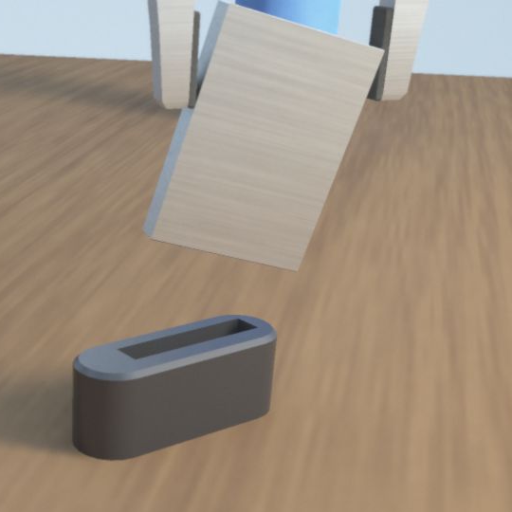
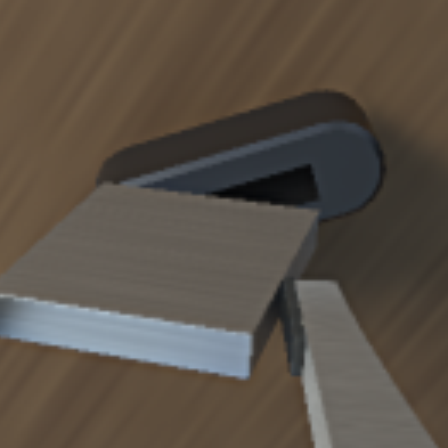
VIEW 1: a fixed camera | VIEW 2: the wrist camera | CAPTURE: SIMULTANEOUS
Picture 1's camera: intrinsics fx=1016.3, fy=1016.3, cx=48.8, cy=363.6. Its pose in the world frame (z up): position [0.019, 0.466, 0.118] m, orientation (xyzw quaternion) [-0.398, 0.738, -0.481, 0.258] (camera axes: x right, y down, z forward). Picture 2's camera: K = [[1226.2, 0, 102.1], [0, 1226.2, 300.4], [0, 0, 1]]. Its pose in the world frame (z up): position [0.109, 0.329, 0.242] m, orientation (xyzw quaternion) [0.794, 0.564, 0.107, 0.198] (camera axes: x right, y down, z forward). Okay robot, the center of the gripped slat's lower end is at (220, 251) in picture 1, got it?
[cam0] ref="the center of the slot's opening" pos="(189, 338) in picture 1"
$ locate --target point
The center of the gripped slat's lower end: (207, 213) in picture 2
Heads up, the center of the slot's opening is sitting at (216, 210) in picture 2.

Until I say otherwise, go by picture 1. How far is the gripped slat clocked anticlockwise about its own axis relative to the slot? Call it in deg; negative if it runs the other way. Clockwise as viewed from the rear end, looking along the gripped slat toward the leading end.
-19.4
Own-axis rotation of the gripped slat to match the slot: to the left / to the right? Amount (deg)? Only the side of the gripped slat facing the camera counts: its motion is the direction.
right, 19.4°
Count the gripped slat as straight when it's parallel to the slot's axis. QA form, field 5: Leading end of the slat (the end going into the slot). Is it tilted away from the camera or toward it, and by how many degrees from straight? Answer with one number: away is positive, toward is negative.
-4.0°
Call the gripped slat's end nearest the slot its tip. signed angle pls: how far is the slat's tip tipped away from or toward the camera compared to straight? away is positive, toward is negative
-4.0°
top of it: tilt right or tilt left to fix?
left
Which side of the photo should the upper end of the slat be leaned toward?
The left.
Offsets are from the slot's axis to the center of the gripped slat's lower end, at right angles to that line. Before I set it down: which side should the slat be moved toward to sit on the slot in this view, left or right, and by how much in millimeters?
Left, 6 millimeters
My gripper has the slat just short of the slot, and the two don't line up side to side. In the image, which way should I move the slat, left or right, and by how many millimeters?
Left, 6 mm
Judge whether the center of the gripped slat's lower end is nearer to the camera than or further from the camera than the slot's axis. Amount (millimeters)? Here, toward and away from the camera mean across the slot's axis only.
nearer, 7 mm
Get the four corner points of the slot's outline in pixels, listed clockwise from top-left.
(116, 349), (238, 318), (258, 327), (135, 359)
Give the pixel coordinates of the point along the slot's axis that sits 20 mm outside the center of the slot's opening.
(194, 260)
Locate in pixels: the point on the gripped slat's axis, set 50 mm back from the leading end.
(299, 32)
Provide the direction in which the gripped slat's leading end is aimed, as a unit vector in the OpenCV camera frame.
[-0.27, 0.89, 0.37]
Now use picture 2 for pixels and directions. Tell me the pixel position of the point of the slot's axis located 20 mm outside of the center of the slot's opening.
(220, 251)
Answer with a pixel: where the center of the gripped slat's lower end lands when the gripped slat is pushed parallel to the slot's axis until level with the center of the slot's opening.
(204, 164)
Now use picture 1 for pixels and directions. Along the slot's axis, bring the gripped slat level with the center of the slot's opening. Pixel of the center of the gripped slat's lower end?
(213, 351)
